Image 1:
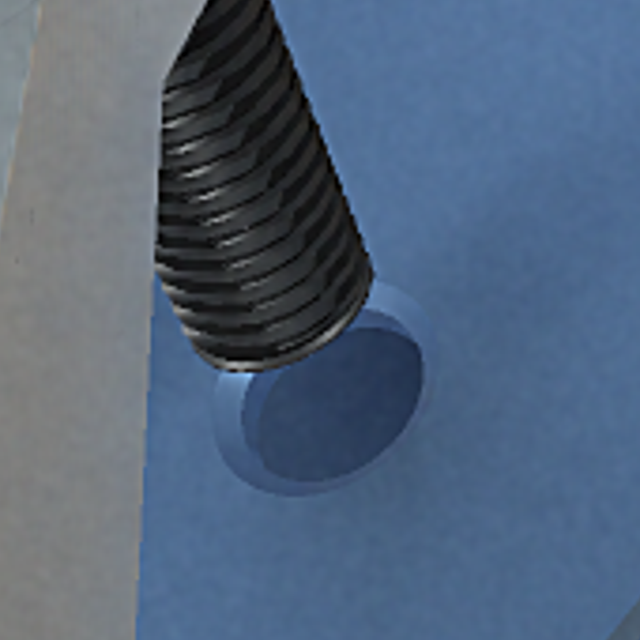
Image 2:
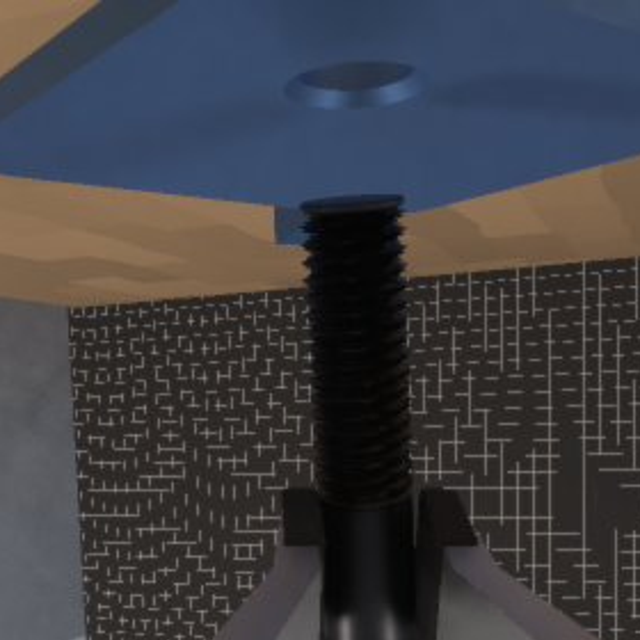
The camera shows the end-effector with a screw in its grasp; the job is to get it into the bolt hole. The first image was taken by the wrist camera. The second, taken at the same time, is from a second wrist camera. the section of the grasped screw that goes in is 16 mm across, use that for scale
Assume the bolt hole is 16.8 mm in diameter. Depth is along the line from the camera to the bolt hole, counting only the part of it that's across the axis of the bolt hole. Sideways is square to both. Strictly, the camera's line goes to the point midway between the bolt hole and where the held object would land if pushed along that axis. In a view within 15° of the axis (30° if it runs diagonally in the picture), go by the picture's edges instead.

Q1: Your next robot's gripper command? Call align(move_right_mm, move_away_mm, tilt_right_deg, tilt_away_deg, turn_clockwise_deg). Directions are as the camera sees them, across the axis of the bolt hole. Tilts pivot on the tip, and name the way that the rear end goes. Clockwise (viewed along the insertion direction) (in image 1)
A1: align(-1.0, 0.4, -9, -13, 0)
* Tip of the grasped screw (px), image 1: [283, 304]
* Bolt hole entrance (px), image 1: [326, 383]
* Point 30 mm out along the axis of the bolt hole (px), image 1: [209, 227]
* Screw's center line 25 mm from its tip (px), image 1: [190, 89]
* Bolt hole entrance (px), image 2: [356, 86]
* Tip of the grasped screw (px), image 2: [351, 198]
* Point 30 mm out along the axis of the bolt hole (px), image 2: [361, 300]
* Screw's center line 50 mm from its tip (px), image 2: [365, 520]
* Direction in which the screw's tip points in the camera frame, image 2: [-0.08, -0.92, -0.37]
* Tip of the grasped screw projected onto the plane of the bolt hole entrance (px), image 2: [349, 88]
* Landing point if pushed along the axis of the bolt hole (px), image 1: [338, 378]
